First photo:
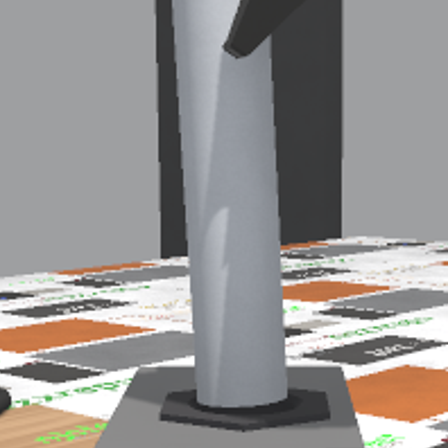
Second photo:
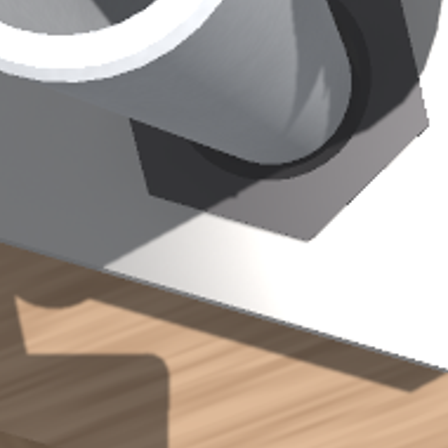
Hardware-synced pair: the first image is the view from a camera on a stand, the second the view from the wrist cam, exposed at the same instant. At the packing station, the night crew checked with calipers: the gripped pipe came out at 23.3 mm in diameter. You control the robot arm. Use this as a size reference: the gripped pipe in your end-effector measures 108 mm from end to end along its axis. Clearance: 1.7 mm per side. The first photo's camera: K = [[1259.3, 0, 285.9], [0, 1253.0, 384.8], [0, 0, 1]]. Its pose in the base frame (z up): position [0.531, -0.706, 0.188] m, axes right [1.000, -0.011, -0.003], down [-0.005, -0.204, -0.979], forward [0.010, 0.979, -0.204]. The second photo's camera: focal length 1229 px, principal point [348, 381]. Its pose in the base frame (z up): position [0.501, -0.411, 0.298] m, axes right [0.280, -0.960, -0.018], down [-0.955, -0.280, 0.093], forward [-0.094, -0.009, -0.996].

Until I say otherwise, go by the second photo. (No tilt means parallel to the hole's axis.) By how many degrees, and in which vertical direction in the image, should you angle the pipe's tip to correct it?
2° down
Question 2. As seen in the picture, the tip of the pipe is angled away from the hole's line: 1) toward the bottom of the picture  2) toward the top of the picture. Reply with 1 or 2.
2
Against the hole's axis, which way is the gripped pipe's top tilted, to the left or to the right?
Left
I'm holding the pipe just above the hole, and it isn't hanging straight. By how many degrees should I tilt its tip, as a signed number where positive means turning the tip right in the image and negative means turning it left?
-2°
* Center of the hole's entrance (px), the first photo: [245, 402]
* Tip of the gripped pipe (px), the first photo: [242, 397]
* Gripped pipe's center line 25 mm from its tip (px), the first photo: [237, 301]
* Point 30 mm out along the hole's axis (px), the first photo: [244, 287]
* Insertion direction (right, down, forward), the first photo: [0.00, 0.98, 0.20]
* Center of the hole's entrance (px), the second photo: [268, 76]
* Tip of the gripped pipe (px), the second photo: [270, 82]
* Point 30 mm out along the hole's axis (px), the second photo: [247, 38]
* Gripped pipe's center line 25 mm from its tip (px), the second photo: [247, 59]
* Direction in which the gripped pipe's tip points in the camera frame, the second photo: [0.05, -0.13, 0.99]
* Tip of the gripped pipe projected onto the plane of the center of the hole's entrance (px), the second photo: [271, 83]
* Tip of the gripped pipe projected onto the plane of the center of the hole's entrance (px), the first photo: [242, 402]
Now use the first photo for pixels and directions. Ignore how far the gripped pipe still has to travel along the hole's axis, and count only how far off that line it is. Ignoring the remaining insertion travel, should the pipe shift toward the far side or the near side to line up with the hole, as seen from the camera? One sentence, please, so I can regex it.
It should shift toward the far side.
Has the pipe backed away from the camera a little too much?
No
